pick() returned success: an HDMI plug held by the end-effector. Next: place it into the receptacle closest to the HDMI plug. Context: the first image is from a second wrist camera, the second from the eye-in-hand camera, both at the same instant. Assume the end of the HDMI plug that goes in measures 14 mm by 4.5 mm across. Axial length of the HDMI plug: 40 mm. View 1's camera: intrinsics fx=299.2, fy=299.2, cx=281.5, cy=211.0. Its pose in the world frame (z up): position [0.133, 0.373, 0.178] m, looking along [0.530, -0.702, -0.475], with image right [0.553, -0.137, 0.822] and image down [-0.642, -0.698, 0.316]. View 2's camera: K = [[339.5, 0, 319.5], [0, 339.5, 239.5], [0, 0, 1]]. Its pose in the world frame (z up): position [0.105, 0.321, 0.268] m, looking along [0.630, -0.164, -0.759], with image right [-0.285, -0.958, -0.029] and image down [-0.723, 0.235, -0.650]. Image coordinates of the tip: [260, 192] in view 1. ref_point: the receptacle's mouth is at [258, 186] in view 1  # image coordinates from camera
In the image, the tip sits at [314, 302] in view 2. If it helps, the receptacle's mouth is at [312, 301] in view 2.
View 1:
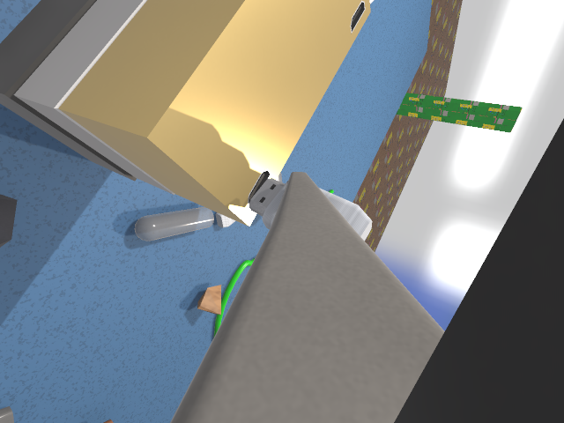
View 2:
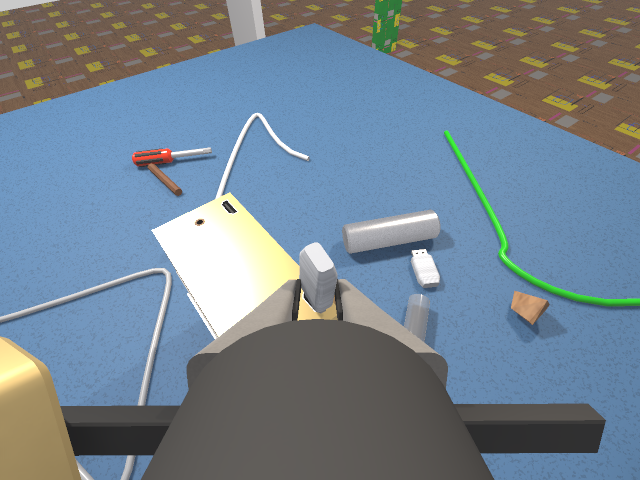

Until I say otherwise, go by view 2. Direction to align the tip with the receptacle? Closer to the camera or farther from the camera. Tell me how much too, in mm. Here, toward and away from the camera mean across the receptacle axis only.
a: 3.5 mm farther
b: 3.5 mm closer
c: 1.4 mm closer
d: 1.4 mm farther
d

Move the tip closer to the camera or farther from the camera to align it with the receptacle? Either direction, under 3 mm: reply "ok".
ok
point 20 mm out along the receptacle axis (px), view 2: [310, 279]

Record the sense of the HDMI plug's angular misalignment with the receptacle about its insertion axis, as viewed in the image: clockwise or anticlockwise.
clockwise

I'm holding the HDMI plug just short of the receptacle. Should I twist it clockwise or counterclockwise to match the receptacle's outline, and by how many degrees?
Counterclockwise, 8 degrees.
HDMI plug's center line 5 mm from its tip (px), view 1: [271, 197]
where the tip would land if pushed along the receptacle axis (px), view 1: [256, 190]
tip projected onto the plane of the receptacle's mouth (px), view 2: [315, 303]
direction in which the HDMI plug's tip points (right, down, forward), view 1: [-0.79, -0.41, 0.46]
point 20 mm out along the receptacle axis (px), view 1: [305, 203]

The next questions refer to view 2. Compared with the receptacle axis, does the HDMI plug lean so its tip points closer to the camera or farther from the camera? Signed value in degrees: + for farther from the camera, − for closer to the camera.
3

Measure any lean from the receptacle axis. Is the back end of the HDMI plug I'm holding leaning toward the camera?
Yes.
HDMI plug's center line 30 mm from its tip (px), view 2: [317, 269]

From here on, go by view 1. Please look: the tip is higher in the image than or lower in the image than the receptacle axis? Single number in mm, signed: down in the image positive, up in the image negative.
1.6

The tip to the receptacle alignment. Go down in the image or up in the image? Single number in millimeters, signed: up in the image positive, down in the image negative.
1.6
